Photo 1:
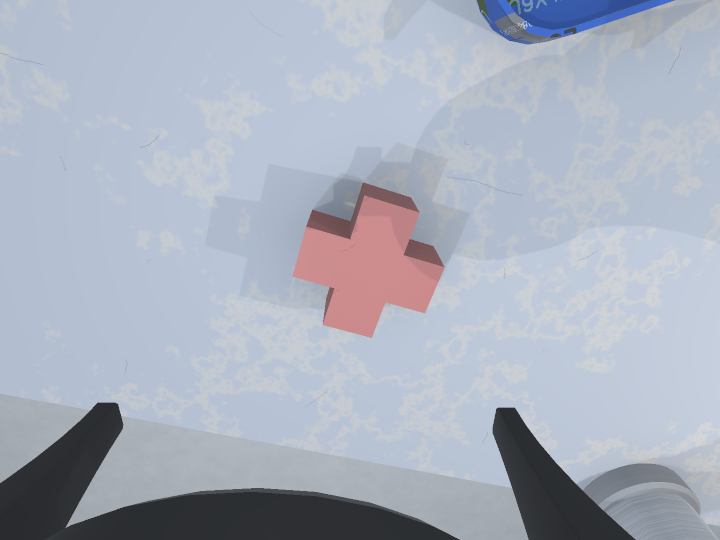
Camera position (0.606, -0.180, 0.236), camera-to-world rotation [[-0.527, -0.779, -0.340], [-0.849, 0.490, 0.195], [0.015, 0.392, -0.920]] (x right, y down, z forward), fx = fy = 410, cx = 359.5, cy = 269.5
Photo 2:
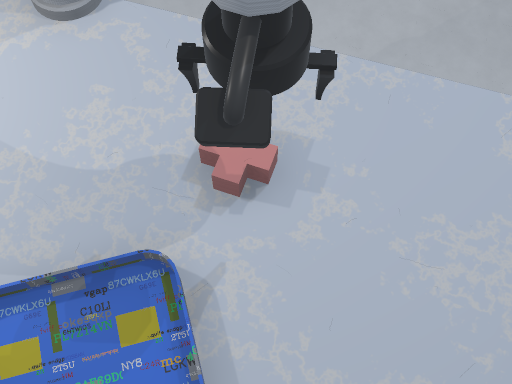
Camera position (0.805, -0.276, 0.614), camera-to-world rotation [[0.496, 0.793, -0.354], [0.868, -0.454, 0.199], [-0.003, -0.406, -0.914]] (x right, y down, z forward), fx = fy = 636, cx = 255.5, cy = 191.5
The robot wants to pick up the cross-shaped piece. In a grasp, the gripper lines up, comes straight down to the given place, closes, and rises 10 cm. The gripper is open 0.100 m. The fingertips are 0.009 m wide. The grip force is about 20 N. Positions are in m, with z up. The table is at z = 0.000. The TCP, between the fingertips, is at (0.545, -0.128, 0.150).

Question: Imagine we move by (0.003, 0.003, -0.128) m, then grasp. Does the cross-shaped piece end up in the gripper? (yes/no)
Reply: no

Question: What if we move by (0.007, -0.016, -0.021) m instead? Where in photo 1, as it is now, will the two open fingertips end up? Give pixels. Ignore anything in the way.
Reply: (179, 327) and (510, 332)

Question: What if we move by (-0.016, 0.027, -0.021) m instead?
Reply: (127, 435) and (421, 438)

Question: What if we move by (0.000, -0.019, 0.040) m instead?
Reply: (78, 536) and (663, 539)

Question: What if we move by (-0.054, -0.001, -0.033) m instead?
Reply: (268, 446) and (527, 448)
